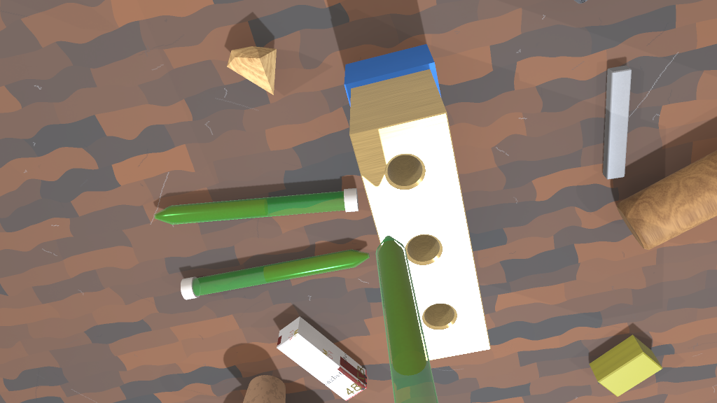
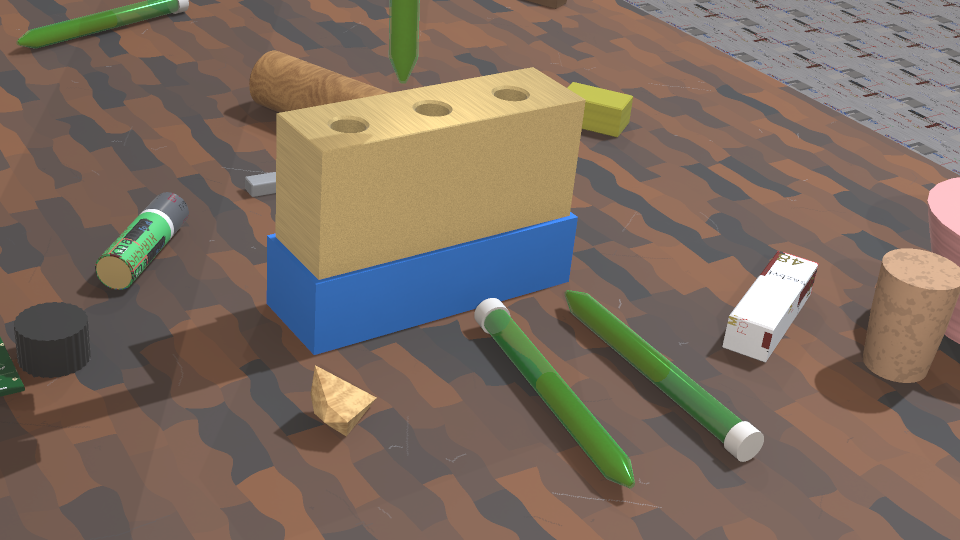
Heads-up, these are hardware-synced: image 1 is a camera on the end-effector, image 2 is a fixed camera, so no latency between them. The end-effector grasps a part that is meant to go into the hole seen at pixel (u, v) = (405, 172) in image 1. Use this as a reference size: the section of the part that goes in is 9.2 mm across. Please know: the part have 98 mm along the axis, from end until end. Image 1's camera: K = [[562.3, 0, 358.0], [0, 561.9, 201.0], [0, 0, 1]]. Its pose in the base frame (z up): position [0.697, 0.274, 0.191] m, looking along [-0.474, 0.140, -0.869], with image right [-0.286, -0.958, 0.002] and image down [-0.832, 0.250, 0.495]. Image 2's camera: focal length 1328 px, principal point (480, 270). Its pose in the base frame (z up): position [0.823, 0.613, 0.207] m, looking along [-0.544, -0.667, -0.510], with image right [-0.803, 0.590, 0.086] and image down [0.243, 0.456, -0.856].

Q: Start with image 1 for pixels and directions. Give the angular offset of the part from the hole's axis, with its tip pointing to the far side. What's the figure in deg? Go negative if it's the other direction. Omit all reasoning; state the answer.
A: 1.1
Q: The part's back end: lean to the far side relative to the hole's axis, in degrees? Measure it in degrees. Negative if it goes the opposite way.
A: -1.1
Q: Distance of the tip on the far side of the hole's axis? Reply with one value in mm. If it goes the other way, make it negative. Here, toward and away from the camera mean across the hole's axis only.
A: 14.6
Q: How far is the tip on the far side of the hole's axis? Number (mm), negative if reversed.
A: 14.6
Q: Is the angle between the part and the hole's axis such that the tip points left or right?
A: Left
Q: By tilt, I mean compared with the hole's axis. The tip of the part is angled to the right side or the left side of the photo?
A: It is angled to the left side.
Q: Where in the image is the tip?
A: (388, 238)
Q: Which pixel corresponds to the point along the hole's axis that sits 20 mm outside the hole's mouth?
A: (410, 202)
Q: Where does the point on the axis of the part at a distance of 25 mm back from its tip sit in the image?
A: (396, 286)
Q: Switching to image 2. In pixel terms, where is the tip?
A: (402, 82)
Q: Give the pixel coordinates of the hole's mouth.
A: (348, 124)
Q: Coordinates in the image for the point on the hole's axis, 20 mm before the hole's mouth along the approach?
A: (350, 65)
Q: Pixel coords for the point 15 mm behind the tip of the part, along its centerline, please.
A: (403, 36)
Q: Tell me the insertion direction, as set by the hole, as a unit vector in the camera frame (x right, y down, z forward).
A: [-0.09, 0.86, 0.51]
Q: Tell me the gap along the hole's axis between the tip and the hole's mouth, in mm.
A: 16.1
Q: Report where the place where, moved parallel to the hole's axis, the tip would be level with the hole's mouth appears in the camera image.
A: (400, 128)
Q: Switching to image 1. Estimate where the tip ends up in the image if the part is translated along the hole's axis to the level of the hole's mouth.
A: (386, 212)
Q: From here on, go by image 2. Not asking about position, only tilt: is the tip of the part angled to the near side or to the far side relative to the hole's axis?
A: Near side
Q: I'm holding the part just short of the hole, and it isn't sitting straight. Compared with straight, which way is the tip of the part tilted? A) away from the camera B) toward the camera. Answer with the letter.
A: B
